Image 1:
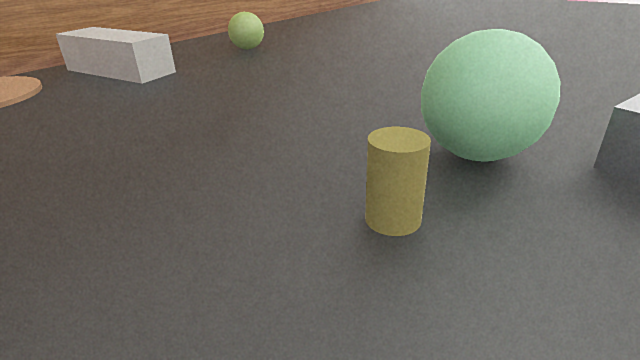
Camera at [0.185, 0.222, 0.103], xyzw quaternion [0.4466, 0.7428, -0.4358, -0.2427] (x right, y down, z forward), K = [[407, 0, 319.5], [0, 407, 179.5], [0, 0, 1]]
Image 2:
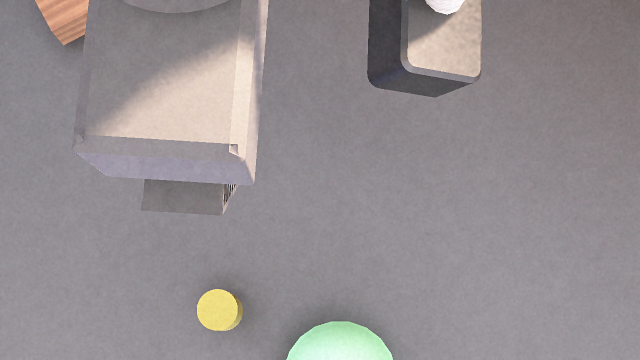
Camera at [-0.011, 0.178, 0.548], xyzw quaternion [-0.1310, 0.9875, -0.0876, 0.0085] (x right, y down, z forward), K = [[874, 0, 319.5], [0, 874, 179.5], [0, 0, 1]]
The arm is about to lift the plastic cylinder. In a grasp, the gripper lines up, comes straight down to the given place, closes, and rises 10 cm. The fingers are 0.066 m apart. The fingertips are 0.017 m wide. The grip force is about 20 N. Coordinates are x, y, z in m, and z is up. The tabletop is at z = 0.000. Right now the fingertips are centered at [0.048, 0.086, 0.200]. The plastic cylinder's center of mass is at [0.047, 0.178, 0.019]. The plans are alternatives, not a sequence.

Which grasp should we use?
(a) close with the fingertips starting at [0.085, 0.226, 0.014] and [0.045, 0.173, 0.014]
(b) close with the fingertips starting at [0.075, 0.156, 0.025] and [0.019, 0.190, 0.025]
(b)

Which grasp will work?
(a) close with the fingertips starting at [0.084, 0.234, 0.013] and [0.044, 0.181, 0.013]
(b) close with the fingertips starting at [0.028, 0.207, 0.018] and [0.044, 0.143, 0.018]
(b)

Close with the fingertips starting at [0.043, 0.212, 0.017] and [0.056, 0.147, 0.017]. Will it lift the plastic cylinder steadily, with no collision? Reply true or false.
true

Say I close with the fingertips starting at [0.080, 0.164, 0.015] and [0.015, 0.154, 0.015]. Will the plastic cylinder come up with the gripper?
No

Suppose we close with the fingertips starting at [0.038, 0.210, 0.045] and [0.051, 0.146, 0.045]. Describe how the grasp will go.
The fingers miss it, and close on air.

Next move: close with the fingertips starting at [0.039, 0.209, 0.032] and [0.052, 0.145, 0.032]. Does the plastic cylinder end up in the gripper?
Yes.

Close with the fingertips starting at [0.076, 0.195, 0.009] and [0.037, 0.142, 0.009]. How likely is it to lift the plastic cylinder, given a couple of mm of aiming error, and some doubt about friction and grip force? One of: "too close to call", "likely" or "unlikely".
too close to call

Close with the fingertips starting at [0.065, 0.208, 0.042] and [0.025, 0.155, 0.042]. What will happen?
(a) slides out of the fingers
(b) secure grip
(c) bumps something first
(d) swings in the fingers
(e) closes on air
e

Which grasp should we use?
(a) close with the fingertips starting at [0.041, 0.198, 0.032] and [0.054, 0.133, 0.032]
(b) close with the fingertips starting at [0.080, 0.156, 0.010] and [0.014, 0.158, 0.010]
(a)
